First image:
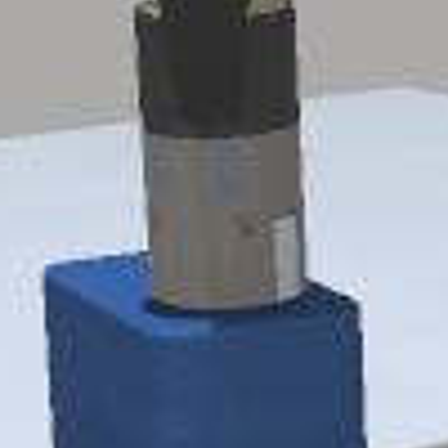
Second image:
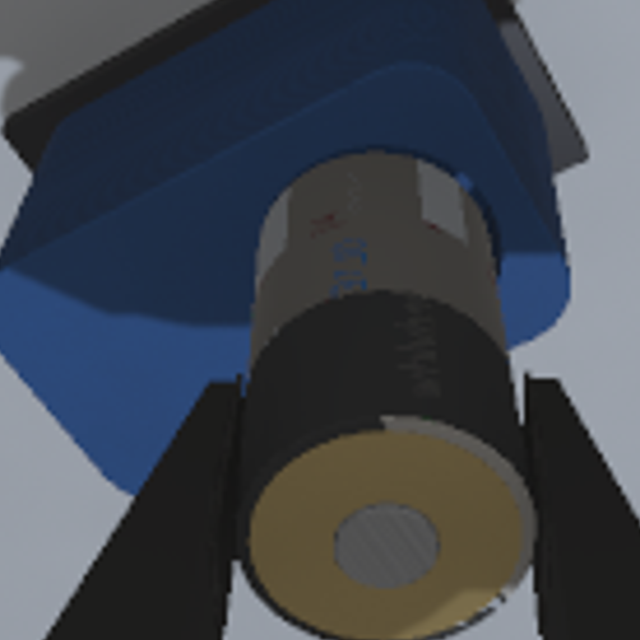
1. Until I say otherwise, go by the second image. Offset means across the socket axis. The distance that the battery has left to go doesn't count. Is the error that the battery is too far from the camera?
No
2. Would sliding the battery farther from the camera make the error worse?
No
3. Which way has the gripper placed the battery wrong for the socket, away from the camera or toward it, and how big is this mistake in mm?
Toward the camera, 1.2 mm.
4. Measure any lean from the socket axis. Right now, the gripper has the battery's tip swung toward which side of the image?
Left
